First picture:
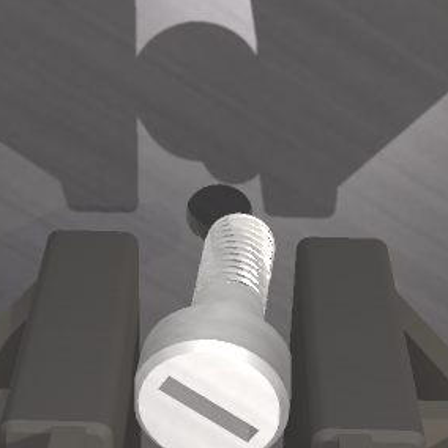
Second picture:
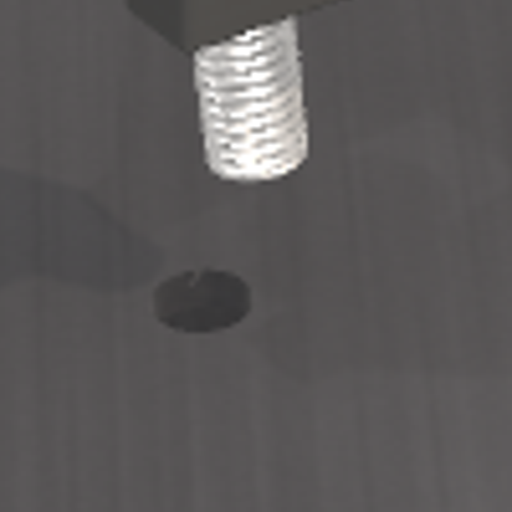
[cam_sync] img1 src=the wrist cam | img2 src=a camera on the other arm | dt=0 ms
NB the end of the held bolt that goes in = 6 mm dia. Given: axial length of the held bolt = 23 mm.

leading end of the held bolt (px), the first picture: (240, 242)
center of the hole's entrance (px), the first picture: (219, 214)
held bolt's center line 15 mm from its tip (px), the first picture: (221, 344)
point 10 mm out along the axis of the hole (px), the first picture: (217, 272)
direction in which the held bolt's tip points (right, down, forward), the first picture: [0.12, -0.64, 0.76]
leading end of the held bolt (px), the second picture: (257, 156)
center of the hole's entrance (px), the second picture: (202, 300)
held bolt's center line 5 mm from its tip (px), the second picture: (248, 80)
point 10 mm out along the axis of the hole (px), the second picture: (194, 162)
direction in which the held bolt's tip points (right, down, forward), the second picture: [0.15, 0.77, 0.62]
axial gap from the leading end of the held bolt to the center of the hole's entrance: 10.1 mm
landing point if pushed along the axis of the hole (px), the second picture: (263, 296)
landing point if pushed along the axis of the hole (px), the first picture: (240, 184)

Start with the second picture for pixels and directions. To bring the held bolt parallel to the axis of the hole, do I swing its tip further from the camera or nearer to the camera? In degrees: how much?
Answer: 5 degrees further

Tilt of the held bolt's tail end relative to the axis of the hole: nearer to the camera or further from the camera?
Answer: further

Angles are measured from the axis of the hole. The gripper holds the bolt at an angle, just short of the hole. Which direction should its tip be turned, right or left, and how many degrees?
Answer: Left, 3 degrees

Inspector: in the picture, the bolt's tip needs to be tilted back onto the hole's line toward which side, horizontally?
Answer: Left
